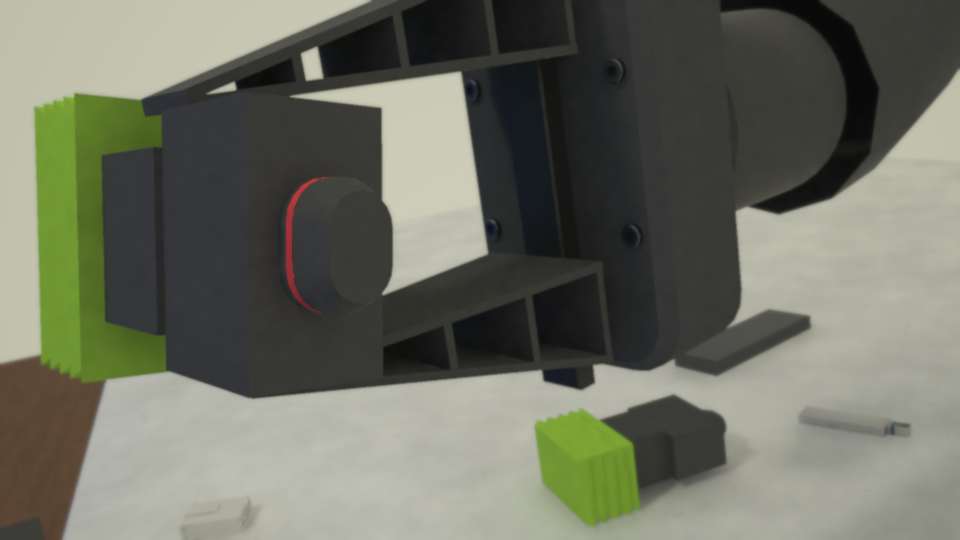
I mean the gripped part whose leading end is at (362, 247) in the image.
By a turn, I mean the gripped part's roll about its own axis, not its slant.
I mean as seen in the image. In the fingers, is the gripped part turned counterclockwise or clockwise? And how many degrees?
13° clockwise

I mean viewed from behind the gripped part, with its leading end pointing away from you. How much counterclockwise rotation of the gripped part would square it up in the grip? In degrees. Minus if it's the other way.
-13

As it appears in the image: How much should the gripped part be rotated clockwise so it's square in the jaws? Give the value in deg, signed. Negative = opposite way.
-13

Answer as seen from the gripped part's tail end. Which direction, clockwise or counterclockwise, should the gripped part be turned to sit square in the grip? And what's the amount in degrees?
13° clockwise
